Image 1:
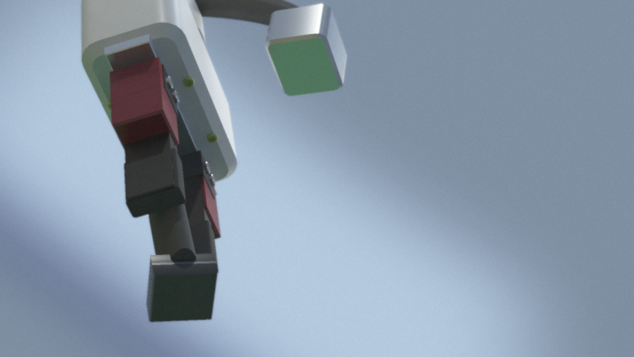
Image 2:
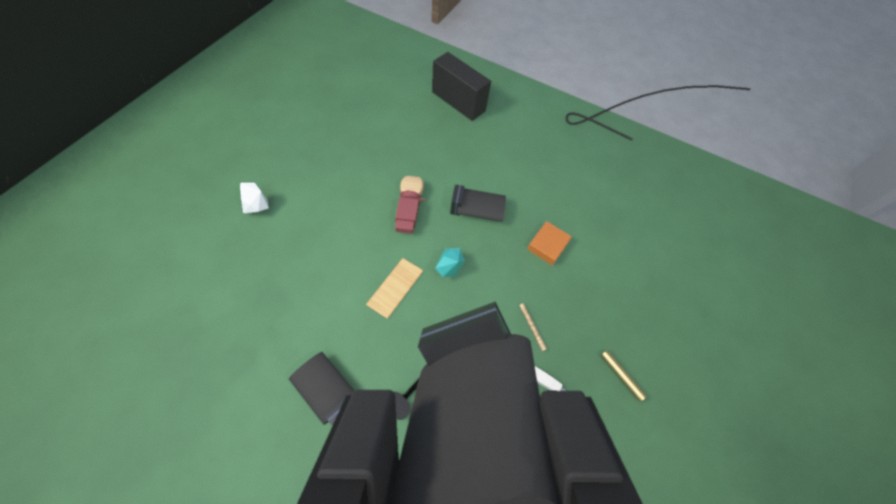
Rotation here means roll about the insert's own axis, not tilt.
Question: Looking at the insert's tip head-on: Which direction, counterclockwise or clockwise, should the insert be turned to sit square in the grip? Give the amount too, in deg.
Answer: Counterclockwise, 24.2°
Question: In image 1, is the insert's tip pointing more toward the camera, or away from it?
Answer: Toward
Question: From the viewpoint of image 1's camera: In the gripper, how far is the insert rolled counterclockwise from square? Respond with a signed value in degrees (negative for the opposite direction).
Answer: -24.2
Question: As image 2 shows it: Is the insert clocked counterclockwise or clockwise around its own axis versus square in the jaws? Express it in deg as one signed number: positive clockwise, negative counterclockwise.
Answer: -24.2
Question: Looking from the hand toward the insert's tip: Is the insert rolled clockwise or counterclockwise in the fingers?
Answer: Counterclockwise
